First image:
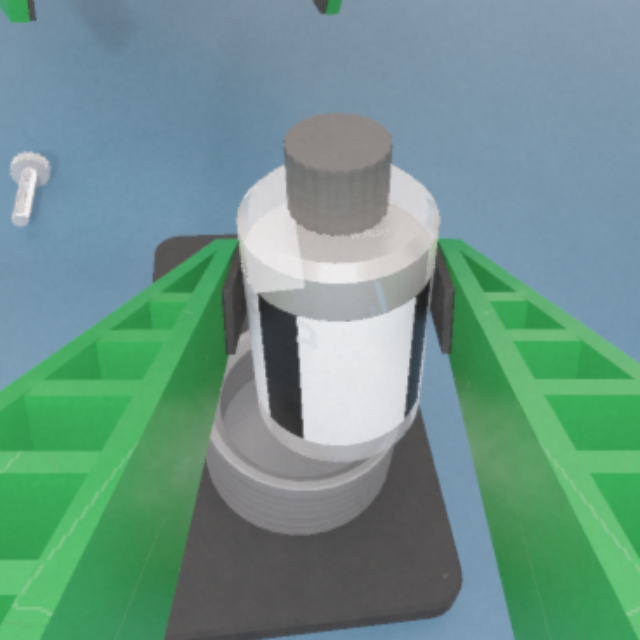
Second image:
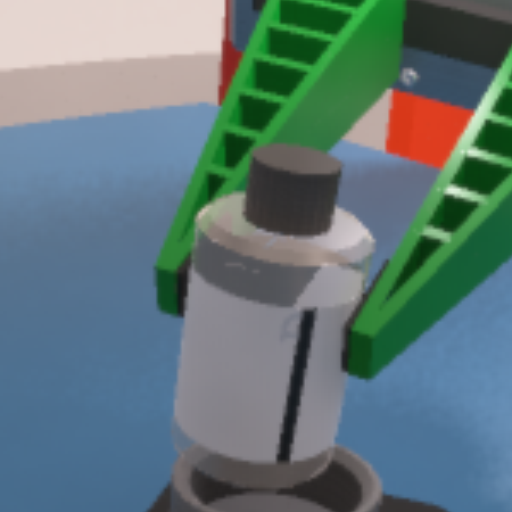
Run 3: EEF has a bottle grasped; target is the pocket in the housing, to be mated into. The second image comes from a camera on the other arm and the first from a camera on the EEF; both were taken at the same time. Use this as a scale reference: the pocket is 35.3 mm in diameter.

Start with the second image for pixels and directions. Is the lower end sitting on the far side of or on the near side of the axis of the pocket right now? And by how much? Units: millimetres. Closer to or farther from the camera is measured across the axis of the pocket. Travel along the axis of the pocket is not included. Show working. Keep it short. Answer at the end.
The second image: lower end at (250, 448), pocket at (277, 475)
The first image: lower end at (338, 396), pocket at (303, 394)
Let g be the gap along the axis, d the offset away from the second image's camera, and s the offset to the right in the second image
s ≈ -5.9 mm
In the second image it looks 5.0 mm out along the axis: 0.88 g + 0.48 d + 0.01 s = 5.0
In the first image it looks 0.1 mm out along the axis: 0.56 g - 0.76 d - 0.34 s = 0.1
Solving: g = 3.1 mm, d = 4.8 mm
So: 4.8 mm to the far side
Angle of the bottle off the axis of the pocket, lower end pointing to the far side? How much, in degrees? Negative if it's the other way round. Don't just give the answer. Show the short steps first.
If it were straight, the bottle would be seen about 63° from end-on
It's seen about 58° from end-on
Its back end leans 63 - 58 = 5° to the near side, so its lower end points to the far side
So: 5
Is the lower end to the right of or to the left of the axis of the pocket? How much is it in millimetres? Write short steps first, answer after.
Lower end at (250, 448), pocket at (277, 475)
Gap along the axis ≈ 3.1 mm
Pushed straight in, it lands at (249, 462)
Its miss has a component of 28.7 px left
Scale that way ≈ 4.9 px/mm
Offset = 28.7 / 4.9 = 5.9 mm
So: 5.9 mm left
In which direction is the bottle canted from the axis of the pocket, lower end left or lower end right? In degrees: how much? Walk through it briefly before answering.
Lower end at (250, 448)
50 mm back along its center line: (287, 221)
If it were straight, that would be at (271, 212)
The difference has a component of 16.5 px right
At about 5.39 px/mm, that's 16.5 / 5.39 = 3.1 mm
Its back end leans asin(3.1 / 50) = 4° that way, so its lower end points left
So: 4° left
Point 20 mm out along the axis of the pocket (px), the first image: (309, 334)
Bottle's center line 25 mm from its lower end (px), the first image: (338, 312)
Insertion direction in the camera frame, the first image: [-0.08, 0.73, 0.67]
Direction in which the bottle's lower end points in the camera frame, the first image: [0.00, 0.77, 0.63]
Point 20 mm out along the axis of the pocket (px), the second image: (286, 385)
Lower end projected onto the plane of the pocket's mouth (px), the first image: (337, 404)
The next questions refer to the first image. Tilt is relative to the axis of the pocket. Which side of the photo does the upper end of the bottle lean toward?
The left.
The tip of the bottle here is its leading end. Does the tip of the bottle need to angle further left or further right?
Further left
